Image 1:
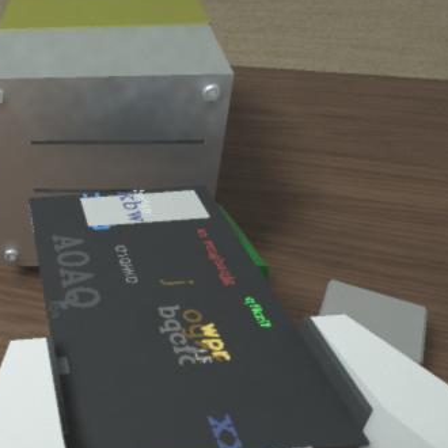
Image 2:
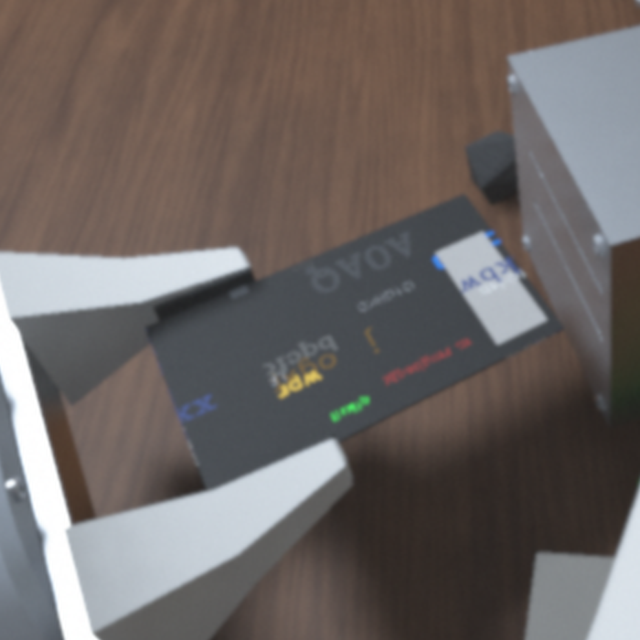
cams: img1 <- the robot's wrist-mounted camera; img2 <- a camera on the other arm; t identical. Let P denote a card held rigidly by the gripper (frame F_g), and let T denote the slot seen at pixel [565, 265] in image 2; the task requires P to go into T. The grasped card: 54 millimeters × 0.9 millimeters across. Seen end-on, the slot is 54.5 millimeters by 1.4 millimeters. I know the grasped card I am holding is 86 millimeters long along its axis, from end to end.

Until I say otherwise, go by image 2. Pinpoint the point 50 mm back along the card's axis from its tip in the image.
[328, 340]
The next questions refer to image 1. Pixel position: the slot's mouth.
[115, 191]
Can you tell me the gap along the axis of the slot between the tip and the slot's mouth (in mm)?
14.6 mm
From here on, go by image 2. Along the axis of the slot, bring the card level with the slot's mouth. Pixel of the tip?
[564, 241]
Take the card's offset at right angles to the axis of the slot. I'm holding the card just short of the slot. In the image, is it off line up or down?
up
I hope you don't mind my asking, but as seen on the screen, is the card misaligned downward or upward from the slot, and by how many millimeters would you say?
Upward, 6.2 mm
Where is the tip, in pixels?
[511, 257]
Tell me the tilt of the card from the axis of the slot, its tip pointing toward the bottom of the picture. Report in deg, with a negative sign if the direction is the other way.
-8
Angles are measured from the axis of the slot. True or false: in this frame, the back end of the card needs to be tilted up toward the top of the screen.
True
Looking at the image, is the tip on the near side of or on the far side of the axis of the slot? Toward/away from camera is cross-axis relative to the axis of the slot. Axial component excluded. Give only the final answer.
Near side
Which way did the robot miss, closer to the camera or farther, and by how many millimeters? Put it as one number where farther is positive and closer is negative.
-7.0 mm
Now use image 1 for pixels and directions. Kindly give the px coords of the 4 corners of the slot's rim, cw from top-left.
[36, 188], [196, 190], [196, 193], [36, 192]
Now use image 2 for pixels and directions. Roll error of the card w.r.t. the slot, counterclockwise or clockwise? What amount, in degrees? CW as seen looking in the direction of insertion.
Clockwise, 2°
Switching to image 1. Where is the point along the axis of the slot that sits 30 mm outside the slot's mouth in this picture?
[117, 248]
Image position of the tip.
[116, 192]
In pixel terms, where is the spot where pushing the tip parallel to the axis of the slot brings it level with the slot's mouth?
[115, 167]
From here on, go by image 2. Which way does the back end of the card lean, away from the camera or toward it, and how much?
Toward the camera, 7 degrees.
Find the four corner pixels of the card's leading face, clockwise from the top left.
[467, 196], [561, 323], [561, 325], [467, 198]
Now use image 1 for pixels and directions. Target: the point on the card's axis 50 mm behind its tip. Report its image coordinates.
[164, 311]
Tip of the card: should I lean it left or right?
Right.
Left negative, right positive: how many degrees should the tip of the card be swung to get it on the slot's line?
11°
